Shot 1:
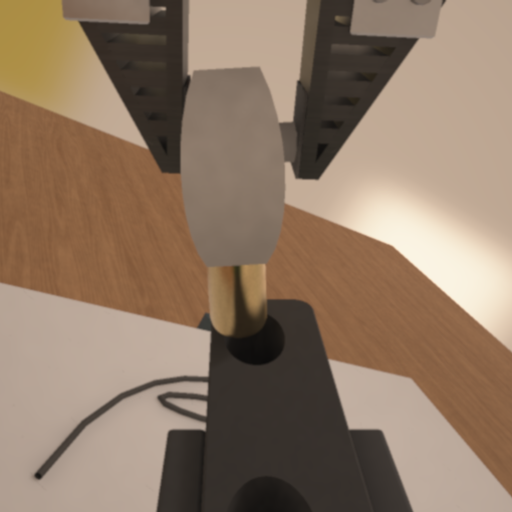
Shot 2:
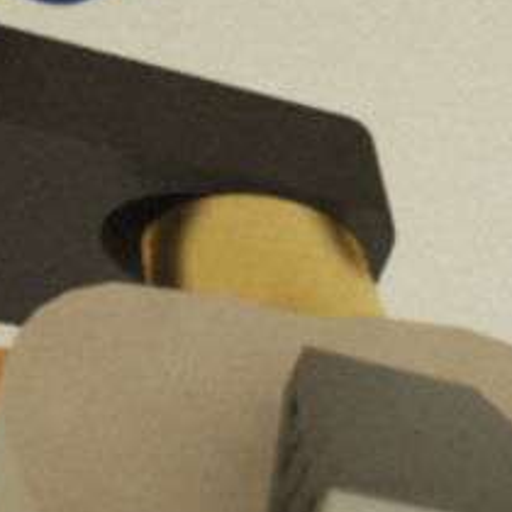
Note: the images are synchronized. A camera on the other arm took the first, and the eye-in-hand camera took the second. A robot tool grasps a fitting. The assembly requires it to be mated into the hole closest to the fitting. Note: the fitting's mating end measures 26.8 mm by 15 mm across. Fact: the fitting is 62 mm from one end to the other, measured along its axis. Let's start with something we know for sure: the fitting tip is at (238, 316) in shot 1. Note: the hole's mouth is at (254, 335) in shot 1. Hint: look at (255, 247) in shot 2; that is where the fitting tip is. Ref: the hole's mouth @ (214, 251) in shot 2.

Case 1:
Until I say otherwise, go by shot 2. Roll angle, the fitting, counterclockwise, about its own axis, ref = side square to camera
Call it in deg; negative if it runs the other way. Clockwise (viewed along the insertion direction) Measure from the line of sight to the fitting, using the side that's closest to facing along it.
-28
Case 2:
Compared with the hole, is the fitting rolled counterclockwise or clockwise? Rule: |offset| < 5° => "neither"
neither
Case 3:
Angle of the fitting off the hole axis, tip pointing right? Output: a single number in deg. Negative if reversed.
-6
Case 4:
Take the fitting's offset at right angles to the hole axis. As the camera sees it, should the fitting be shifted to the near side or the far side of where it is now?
the far side
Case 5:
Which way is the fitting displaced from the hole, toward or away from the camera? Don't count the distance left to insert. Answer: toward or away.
toward
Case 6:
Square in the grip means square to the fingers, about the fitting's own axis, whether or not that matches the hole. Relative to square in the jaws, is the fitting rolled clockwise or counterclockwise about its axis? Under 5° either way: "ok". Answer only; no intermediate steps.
ok
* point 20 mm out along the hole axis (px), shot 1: (255, 265)
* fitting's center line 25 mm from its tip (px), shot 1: (233, 225)
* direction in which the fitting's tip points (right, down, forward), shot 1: [0.06, 0.95, 0.32]
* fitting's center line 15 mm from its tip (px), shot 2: (274, 324)
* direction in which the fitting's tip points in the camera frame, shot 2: [-0.27, -0.48, 0.83]
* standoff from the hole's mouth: 3.5 mm
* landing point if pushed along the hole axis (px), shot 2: (254, 231)
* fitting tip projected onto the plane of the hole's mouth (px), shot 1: (238, 328)
